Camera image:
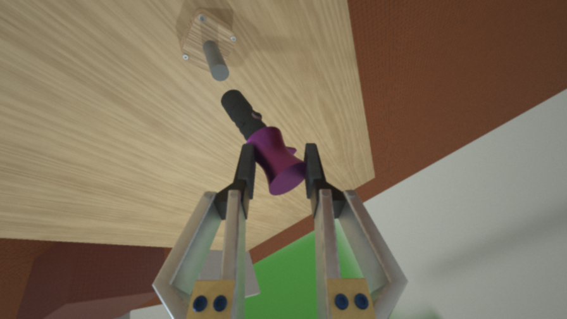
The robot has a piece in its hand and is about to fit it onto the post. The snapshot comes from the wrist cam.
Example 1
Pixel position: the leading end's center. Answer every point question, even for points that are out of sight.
(232, 99)
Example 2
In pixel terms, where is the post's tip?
(220, 73)
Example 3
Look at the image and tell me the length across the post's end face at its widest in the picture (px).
18 px
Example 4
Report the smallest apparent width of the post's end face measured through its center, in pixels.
17 px
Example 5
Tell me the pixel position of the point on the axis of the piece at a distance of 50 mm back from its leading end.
(254, 130)
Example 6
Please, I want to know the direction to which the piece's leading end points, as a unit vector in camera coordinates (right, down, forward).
[-0.51, -0.68, 0.53]
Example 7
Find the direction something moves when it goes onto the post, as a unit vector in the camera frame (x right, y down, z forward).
[-0.37, -0.74, 0.57]
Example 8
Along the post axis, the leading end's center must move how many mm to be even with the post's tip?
30.3 mm
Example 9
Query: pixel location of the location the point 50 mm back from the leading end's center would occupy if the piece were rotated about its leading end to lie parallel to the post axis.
(245, 133)
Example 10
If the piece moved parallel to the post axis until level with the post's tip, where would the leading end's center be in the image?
(225, 83)
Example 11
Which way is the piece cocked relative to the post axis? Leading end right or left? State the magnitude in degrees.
Left, 9°
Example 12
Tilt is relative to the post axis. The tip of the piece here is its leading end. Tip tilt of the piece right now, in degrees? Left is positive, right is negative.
+9°
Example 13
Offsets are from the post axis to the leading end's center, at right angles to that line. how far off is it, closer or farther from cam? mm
farther, 13.1 mm
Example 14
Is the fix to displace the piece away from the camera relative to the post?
No
